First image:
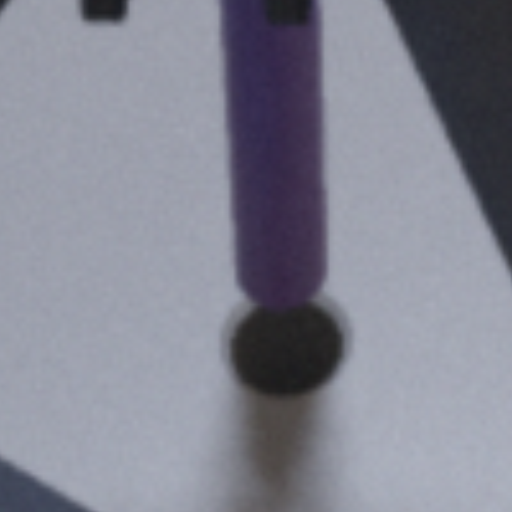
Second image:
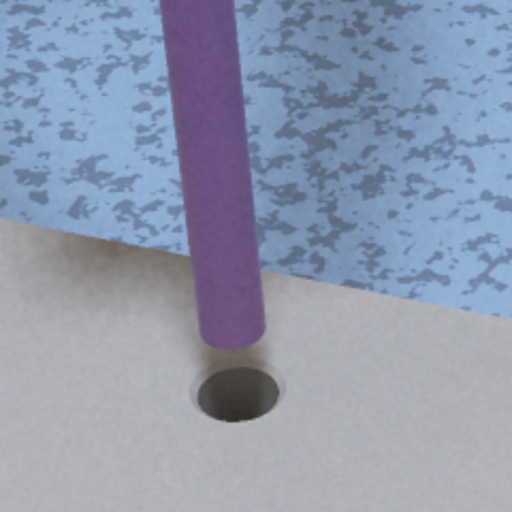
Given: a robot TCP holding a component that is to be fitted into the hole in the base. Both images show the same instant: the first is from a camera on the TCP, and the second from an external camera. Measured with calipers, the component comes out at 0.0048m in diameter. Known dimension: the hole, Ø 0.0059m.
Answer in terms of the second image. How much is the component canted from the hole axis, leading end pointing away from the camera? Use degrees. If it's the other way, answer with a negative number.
0

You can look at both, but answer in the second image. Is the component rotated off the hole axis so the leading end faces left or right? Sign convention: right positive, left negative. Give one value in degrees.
0

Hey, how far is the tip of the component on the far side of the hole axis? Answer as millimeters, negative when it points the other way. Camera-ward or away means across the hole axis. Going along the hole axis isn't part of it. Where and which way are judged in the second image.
-0.2
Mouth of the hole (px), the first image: (286, 341)
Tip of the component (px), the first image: (281, 268)
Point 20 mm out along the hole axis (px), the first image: (274, 97)
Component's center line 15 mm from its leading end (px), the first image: (273, 81)
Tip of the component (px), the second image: (232, 327)
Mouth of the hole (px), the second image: (237, 389)
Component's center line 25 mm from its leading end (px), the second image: (200, 35)
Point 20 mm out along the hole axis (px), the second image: (214, 169)
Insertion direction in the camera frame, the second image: [0.04, 0.74, 0.68]
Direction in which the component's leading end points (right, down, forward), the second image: [0.05, 0.74, 0.68]
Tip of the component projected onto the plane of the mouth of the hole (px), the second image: (239, 390)
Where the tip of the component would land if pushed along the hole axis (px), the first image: (285, 338)
